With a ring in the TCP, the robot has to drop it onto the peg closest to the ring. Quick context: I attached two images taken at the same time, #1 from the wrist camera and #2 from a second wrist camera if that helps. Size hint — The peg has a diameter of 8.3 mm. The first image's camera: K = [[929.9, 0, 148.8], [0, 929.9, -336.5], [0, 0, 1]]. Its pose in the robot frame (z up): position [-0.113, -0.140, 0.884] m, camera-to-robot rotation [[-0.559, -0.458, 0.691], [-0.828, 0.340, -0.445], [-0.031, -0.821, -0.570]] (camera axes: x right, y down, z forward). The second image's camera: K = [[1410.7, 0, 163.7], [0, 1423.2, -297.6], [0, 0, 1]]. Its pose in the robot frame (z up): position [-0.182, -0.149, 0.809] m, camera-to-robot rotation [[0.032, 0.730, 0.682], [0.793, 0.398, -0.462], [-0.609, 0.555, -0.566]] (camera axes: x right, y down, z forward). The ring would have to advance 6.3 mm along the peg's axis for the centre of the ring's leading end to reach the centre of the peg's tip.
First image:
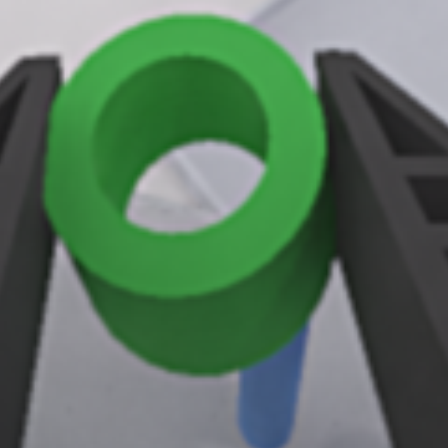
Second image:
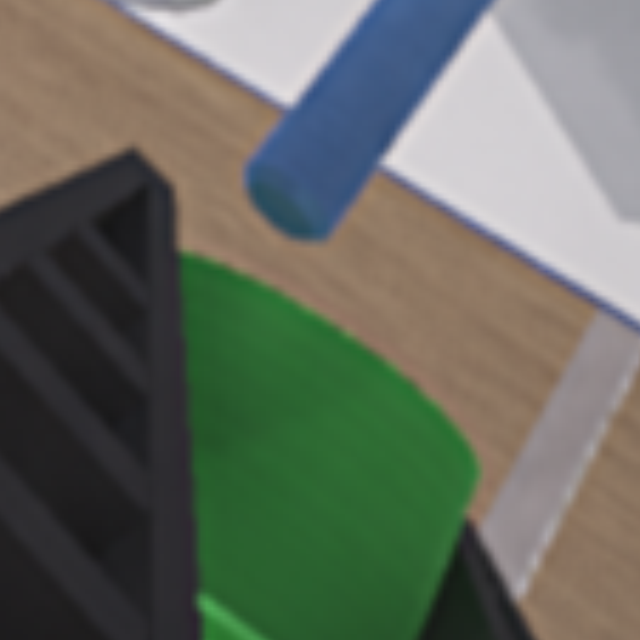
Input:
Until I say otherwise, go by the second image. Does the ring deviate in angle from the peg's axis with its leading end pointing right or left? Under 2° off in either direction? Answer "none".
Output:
left
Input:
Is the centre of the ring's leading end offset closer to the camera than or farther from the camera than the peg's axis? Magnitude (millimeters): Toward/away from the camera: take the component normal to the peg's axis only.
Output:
farther, 5.4 mm
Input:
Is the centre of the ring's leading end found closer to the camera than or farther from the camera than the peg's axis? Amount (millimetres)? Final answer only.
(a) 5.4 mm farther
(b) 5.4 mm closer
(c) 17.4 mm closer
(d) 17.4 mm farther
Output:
a
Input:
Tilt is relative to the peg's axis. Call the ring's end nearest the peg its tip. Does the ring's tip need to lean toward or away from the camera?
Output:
It needs to lean away from the camera.
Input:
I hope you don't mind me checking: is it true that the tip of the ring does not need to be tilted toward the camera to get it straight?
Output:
Yes
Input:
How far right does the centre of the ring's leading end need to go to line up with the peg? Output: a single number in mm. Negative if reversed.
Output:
-7.4
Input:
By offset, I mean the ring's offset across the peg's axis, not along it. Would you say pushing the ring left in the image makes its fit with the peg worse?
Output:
No
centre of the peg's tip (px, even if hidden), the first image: (281, 270)
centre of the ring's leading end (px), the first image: (205, 223)
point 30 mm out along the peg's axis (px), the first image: (297, 132)
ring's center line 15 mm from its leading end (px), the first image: (184, 152)
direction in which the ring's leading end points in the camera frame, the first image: [0.18, 0.82, 0.53]
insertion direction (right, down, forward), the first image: [0.03, 0.82, 0.57]
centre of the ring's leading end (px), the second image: (295, 364)
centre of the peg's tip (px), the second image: (279, 211)
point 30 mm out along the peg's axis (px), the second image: (18, 565)
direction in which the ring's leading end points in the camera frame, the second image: [0.51, -0.67, 0.53]
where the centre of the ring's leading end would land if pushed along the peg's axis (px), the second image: (339, 298)
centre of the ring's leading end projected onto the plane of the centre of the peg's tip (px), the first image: (205, 248)
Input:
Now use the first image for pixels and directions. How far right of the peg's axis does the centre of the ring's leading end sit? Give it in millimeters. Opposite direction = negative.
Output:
-9.1
